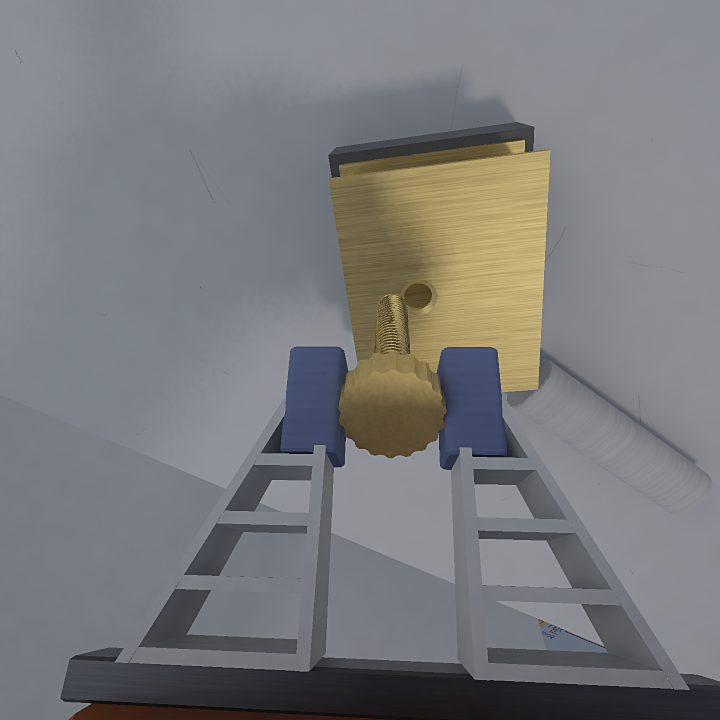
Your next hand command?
Shift the held object 7.7 mm right and 9.9 mm to the far side. Then slide it straight in.

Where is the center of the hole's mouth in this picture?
(418, 297)

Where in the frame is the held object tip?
(392, 306)

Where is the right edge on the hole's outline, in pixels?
(432, 296)

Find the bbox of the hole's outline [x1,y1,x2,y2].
[404, 284, 432, 310]

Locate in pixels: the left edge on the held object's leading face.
(378, 308)

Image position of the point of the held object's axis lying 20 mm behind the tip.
(392, 341)

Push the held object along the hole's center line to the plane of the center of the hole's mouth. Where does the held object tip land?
(392, 270)

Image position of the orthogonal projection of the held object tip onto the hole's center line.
(422, 338)

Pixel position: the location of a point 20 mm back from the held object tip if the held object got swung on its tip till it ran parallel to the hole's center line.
(392, 341)
